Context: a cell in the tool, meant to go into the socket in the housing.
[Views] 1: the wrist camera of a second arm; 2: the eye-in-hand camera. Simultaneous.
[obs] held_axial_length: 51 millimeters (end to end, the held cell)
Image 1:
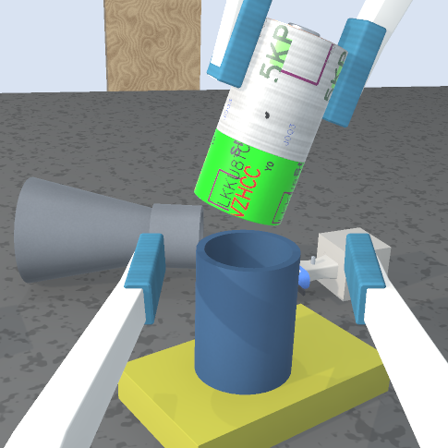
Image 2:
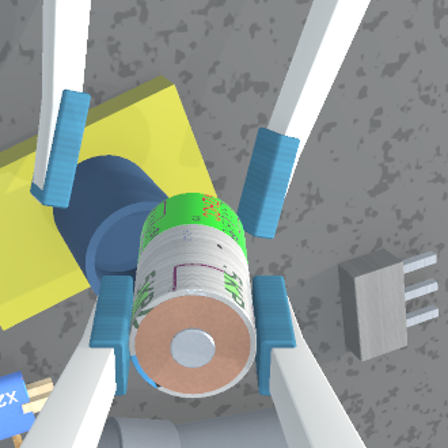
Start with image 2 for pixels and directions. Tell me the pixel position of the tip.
(192, 240)

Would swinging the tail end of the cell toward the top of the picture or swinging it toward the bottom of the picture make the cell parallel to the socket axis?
up

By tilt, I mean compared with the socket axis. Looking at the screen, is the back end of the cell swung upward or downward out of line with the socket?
downward

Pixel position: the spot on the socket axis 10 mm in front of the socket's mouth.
(154, 273)

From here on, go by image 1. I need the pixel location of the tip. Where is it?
(237, 207)

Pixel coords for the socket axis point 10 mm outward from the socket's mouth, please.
(249, 219)

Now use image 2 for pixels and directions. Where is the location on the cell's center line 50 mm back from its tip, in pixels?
(192, 346)

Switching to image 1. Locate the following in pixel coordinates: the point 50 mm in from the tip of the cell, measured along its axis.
(302, 33)

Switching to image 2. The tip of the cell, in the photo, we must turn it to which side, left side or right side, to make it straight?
left

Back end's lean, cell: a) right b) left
b

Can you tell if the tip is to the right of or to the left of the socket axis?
right

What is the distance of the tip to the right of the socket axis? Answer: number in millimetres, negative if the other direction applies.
+8

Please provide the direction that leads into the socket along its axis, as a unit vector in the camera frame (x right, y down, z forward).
[-0.33, -0.42, 0.84]

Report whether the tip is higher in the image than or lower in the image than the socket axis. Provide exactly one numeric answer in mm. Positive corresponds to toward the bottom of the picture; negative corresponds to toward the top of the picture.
-12

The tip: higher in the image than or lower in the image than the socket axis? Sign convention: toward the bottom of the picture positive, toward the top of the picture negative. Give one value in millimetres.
-12

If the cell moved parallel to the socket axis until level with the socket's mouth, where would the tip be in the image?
(169, 215)

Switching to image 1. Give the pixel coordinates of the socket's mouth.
(248, 249)

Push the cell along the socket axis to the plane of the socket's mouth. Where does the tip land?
(235, 266)

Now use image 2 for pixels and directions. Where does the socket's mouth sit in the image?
(143, 258)
